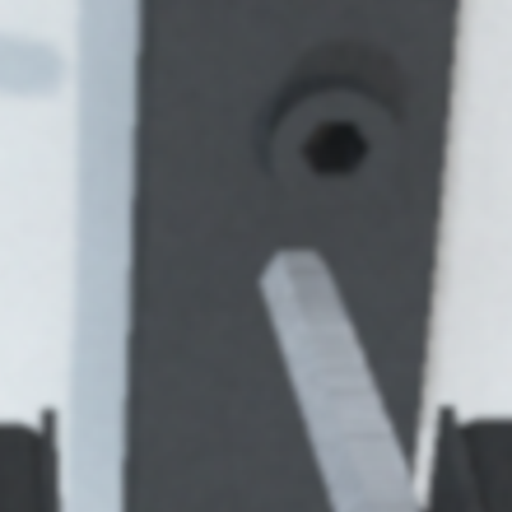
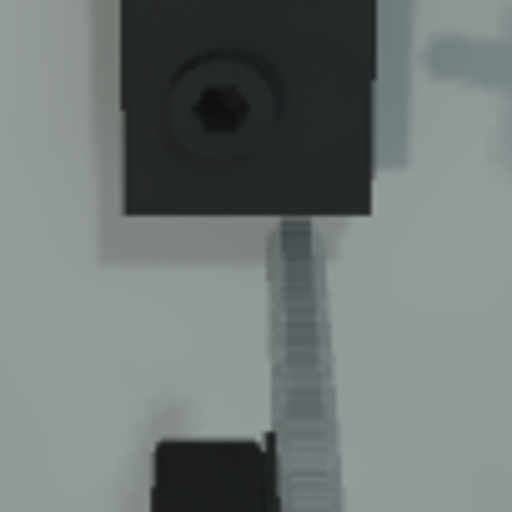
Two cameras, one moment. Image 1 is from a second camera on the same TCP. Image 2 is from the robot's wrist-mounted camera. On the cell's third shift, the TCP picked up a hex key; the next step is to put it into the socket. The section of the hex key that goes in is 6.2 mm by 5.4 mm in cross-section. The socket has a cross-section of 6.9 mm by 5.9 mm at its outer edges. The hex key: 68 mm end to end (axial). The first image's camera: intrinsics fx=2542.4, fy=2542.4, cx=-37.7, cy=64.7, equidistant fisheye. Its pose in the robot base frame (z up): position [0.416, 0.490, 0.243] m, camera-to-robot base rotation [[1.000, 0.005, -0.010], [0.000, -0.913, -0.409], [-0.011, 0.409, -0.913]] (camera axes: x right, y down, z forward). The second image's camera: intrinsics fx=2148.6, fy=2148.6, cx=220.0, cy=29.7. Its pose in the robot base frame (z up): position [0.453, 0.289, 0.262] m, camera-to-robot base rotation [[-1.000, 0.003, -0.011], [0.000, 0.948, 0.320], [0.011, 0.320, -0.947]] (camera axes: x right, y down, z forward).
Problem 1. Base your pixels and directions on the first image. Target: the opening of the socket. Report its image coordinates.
[335, 149]

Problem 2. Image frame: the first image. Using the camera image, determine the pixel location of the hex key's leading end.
[295, 279]

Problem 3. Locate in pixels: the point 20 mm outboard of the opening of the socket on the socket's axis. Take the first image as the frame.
[361, 245]

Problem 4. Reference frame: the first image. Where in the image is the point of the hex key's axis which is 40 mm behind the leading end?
[363, 467]

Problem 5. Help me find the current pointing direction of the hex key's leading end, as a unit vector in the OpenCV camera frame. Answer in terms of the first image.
[0.00, -0.26, 0.96]

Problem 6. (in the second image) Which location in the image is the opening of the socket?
[221, 110]

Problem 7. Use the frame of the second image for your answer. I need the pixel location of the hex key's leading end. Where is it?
[294, 238]

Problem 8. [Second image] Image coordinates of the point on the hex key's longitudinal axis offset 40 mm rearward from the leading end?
[307, 480]

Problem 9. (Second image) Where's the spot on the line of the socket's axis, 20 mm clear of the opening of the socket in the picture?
[223, 174]

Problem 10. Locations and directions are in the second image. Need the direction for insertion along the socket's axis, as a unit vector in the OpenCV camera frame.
[-0.01, -0.32, 0.95]

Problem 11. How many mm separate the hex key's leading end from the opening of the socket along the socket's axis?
31 mm

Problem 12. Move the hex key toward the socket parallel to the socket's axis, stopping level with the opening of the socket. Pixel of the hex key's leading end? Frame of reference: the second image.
[283, 131]

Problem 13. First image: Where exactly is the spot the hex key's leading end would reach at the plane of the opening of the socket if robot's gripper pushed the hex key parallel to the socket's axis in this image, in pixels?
[261, 124]

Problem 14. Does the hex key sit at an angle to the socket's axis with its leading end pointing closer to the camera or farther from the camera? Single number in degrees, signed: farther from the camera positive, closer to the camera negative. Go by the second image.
-8.9

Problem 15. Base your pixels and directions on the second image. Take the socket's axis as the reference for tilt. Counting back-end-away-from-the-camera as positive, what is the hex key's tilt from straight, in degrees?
8.9 degrees

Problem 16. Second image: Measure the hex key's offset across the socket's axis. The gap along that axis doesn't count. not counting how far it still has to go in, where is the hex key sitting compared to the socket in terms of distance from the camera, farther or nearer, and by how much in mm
farther, 3 mm

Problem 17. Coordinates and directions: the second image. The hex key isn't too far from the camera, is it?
Yes, it is.

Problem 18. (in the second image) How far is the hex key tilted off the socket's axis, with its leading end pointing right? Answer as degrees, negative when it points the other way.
1.3
